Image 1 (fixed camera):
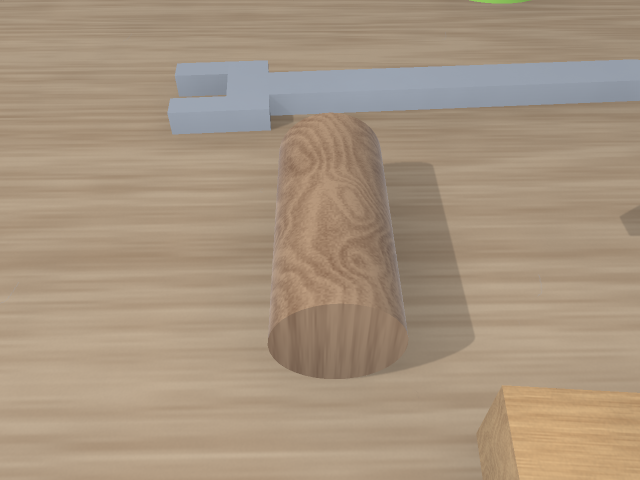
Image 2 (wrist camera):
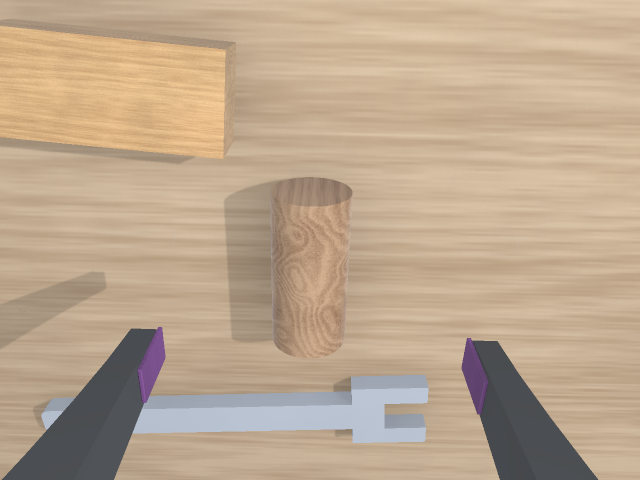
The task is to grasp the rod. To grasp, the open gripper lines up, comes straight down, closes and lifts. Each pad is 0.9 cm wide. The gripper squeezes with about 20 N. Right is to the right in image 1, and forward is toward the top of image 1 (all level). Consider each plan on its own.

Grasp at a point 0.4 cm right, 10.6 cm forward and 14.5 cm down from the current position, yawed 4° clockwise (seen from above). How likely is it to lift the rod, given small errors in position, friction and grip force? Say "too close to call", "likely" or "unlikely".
unlikely

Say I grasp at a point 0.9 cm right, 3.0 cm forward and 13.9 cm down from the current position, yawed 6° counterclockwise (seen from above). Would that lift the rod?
Yes.

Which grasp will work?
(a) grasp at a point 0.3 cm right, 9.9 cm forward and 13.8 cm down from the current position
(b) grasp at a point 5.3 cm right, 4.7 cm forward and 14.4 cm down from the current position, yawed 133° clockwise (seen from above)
(a)

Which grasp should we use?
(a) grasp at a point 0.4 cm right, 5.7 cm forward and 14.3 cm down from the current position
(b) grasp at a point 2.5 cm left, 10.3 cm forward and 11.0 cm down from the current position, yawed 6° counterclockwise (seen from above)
(a)

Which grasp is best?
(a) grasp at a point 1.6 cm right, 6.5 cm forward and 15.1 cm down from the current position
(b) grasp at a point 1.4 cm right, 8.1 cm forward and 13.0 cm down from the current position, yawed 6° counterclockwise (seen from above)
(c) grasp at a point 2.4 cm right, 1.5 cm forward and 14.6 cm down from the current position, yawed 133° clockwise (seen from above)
(a)

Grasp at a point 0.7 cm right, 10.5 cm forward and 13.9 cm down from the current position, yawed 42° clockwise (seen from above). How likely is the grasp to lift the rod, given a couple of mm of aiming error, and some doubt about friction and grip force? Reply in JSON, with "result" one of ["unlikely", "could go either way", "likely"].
{"result": "unlikely"}

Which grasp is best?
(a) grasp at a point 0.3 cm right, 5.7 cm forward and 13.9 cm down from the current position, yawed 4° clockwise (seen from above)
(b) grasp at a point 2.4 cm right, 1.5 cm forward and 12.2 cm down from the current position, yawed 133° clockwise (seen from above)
(a)

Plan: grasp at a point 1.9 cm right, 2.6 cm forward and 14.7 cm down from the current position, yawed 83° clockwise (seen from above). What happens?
A finger hits the rod on the way in.

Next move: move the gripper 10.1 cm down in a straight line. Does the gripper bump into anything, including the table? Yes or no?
No
